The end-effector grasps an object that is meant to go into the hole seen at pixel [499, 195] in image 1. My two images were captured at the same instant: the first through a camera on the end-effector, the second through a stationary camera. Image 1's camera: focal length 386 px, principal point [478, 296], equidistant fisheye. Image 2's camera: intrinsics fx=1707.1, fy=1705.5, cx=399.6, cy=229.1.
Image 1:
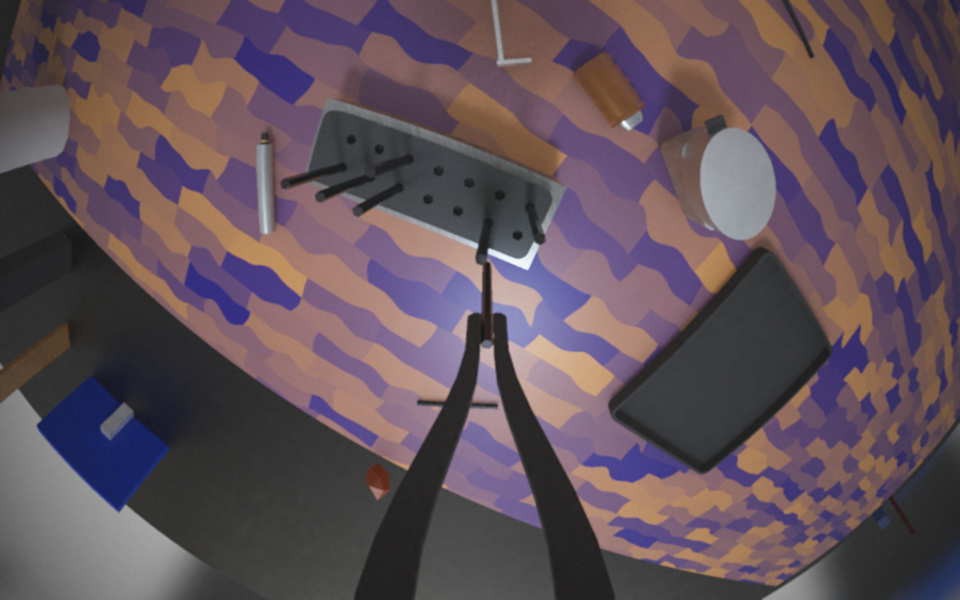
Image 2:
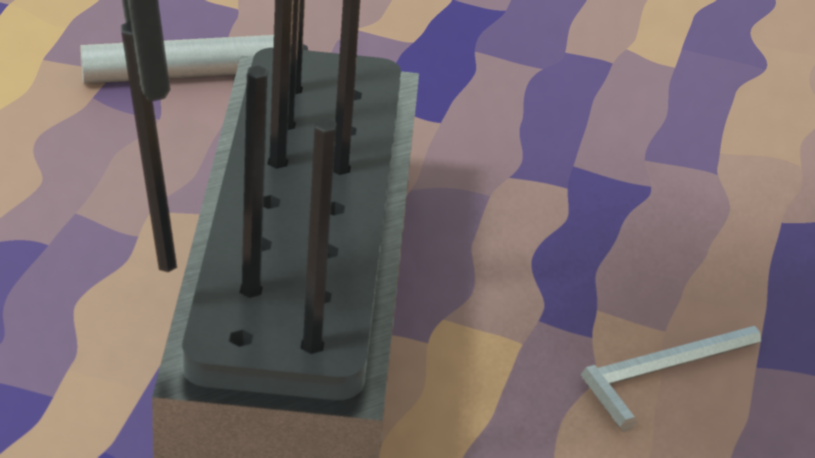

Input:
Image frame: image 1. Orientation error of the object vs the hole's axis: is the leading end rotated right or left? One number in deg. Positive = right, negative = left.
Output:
-3

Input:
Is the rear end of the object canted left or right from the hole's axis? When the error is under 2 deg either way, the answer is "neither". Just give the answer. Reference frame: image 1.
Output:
right

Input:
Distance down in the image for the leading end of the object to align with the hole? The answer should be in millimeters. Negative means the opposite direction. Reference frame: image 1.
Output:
-27.1

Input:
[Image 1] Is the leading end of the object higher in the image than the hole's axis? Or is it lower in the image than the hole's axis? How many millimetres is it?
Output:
lower, 27.1 mm

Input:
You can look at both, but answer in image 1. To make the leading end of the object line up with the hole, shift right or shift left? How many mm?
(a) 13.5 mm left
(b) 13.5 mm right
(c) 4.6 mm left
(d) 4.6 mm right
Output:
d

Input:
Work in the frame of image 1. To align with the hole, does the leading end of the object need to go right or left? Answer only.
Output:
right

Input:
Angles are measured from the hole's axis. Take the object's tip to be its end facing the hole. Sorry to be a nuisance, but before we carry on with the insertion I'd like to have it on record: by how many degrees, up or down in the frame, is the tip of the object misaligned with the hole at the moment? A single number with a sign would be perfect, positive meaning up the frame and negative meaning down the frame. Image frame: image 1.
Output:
+6°

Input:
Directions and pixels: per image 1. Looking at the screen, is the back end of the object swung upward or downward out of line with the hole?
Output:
downward

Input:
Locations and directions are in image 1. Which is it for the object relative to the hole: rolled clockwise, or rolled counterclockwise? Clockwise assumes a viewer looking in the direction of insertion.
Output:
counterclockwise

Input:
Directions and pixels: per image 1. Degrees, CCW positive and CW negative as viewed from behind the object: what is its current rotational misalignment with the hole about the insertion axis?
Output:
14°
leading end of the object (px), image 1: [487, 265]
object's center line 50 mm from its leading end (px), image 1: [486, 339]
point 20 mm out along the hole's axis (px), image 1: [499, 204]
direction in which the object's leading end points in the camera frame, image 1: [0.02, -0.51, 0.86]
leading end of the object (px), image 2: [167, 266]
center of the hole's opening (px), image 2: [320, 296]
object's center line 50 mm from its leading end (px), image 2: [132, 37]
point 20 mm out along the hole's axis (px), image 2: [325, 210]
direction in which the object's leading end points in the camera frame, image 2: [0.02, 0.73, 0.68]
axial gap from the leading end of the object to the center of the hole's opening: 8.6 mm
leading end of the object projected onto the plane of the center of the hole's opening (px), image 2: [168, 302]
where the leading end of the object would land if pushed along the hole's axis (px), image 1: [487, 258]
